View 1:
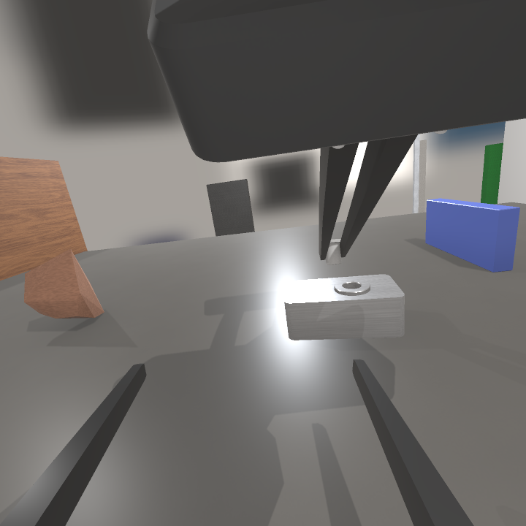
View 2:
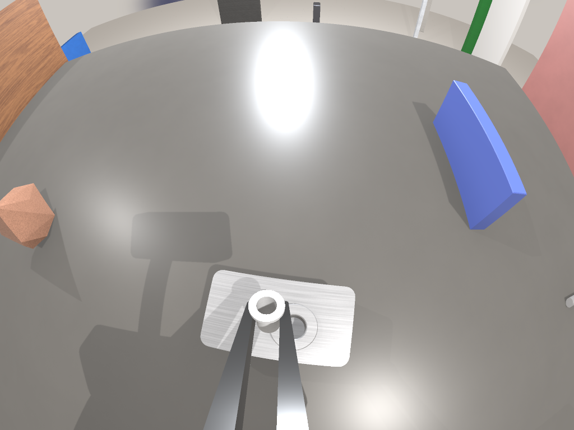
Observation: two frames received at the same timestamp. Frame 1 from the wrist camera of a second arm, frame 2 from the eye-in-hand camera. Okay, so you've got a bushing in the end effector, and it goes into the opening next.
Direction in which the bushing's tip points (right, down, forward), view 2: [0.01, 0.74, 0.67]
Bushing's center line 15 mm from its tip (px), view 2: (266, 307)
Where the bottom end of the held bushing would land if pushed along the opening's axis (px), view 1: (335, 286)

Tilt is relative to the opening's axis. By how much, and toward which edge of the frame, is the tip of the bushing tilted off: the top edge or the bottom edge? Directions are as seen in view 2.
20.0° toward the bottom edge

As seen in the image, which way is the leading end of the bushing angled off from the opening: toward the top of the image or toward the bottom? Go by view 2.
bottom
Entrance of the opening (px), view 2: (293, 327)

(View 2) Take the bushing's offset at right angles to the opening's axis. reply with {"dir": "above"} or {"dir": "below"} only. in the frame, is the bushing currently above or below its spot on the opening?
{"dir": "above"}

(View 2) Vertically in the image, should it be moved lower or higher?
Lower
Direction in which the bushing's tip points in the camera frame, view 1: [0.11, 0.99, -0.07]

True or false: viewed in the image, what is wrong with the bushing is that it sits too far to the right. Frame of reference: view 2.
False
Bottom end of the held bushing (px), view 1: (334, 264)
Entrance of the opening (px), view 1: (351, 285)
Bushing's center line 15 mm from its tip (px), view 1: (331, 243)
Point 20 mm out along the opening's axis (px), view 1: (350, 259)
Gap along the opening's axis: 17 mm
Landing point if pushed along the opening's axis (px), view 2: (271, 324)
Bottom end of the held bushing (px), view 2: (268, 322)
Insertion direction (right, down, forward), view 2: [0.03, 0.47, 0.88]
